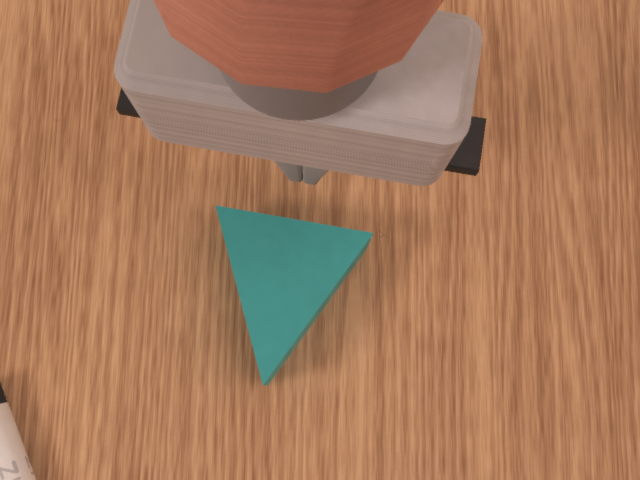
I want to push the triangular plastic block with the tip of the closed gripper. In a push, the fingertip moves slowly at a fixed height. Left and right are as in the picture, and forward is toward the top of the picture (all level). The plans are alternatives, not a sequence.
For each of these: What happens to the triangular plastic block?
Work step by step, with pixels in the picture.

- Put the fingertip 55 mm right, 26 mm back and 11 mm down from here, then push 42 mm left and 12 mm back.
Center of mass: (285, 279)
Path: (426, 240) to (333, 266)
The line of the push goes through the center of mass.
The fingertip meets that side 52° from head-on, so it slides along it, and the force ends up right of the center of mass.
That turns it counterclockwise.
Answer: It slides, and turns counterclockwise by about 20° (seen from above).

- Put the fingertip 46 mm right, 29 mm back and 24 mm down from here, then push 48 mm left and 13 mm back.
Center of mass: (285, 279)
Path: (404, 253) to (299, 280)
The line of the push goes through the center of mass.
The fingertip meets that side 51° from head-on, so it slides along it, and the force ends up right of the center of mass.
That turns it counterclockwise.
Answer: It slides, and turns counterclockwise by about 30° (seen from above).
